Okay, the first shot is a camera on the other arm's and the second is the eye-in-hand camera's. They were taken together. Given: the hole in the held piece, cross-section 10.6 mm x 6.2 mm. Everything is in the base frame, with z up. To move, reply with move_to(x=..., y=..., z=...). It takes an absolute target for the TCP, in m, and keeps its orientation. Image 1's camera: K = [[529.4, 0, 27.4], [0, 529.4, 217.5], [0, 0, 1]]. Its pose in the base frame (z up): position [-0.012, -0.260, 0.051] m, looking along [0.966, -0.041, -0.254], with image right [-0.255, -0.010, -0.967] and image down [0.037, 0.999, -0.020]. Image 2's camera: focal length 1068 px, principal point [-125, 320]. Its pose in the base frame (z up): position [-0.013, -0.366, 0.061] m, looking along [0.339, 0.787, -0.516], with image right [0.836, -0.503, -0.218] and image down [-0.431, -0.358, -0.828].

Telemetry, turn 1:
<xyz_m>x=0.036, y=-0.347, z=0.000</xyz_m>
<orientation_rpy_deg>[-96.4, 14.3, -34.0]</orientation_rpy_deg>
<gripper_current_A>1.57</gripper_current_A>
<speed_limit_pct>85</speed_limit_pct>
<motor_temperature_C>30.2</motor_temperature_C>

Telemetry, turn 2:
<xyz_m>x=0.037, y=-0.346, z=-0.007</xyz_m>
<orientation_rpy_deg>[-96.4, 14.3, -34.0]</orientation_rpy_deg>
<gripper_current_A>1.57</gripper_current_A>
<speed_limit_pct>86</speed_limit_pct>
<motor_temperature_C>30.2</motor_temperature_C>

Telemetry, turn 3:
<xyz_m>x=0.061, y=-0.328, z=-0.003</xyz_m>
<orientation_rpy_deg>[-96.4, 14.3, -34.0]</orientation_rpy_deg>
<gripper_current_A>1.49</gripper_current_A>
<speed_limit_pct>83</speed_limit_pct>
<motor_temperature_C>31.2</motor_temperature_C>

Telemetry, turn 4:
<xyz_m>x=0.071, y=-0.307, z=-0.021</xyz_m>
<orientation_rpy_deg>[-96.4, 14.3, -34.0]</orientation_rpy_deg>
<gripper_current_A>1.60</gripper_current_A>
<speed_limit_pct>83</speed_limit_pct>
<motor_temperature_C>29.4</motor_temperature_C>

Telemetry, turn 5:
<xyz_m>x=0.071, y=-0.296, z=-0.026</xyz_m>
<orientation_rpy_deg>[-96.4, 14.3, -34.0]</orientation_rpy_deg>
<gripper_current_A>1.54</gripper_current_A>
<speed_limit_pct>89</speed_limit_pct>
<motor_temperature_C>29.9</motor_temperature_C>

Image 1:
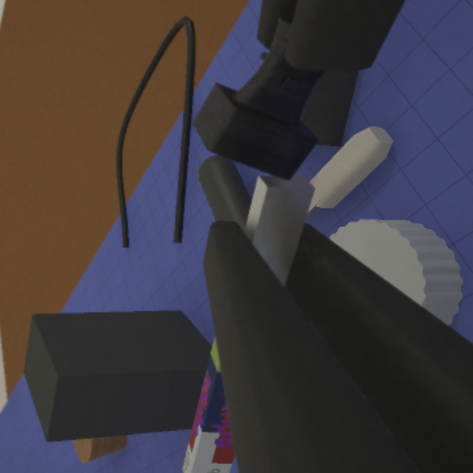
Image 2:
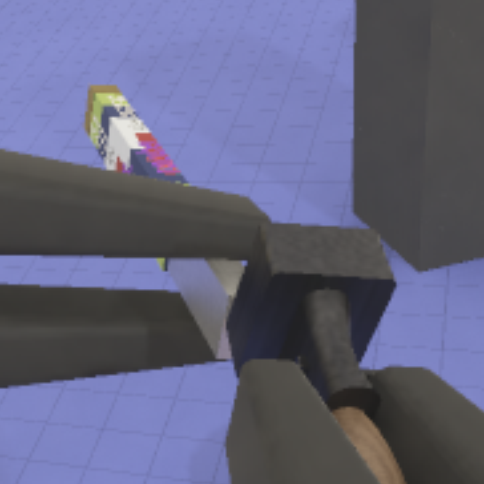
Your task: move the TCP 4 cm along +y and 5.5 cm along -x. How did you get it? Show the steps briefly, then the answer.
Now at x=0.071, y=-0.296, z=-0.026
Move by x=-0.055, y=0.040, z=0.000
x: 0.071 - 0.055 = 0.016
y: -0.296 + 0.040 = -0.256
z: -0.026 + 0.000 = -0.026
So: move_to(x=0.016, y=-0.256, z=-0.026)
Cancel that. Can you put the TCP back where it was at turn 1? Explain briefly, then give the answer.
Now at x=0.071, y=-0.296, z=-0.026
Move by x=-0.035, y=-0.051, z=0.026
x: 0.071 - 0.035 = 0.036
y: -0.296 - 0.051 = -0.347
z: -0.026 + 0.026 = 0.000
So: move_to(x=0.036, y=-0.347, z=0.000)
